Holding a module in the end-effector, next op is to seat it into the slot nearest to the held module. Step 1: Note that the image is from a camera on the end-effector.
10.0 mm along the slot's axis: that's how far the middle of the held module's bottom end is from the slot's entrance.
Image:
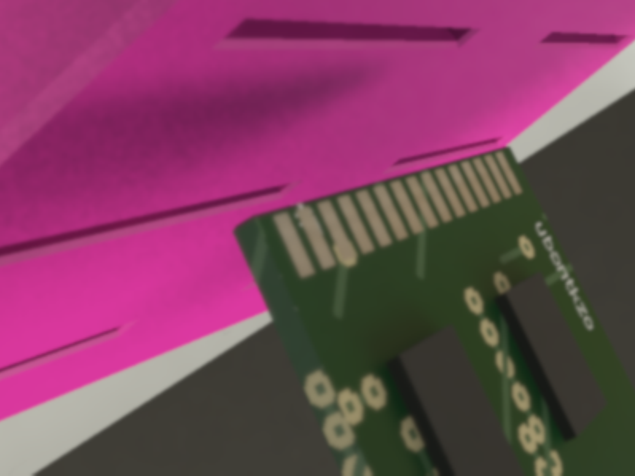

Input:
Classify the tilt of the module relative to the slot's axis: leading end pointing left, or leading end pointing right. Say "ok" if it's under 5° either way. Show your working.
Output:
Leading end at x=400, y=177
20 mm back along its center line: x=536, y=457
If it were straight, that would be at x=574, y=433
The difference has a component of 45.3 px left
At about 16.41 px/mm, that's 45.3 / 16.41 = 2.8 mm
Its rear end leans asin(2.8 / 20) = 8° that way, so its leading end points right
Answer: right

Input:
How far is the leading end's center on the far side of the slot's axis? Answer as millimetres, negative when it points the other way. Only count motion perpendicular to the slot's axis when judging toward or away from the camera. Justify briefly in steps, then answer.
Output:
Leading end at x=400, y=177, slot at x=375, y=36
Gap along the axis ≈ 10.0 mm
Pushed straight in, it lands at x=320, y=60
Its miss has a component of 10.3 px toward the camera
Scale that way ≈ 4.4 px/mm
Offset = 10.3 / 4.4 = 2.3 mm
Answer: -2.3

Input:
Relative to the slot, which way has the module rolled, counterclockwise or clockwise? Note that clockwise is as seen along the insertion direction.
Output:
counterclockwise

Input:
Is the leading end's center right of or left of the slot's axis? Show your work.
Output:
Leading end at x=400, y=177, slot at x=375, y=36
Gap along the axis ≈ 10.0 mm
Pushed straight in, it lands at x=320, y=60
Its miss has a component of 58.1 px left
Scale that way ≈ 14.52 px/mm
Offset = 58.1 / 14.52 = 4.0 mm
Answer: left
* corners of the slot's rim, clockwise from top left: x=221, y=44, x=244, y=23, x=476, y=31, x=459, y=45
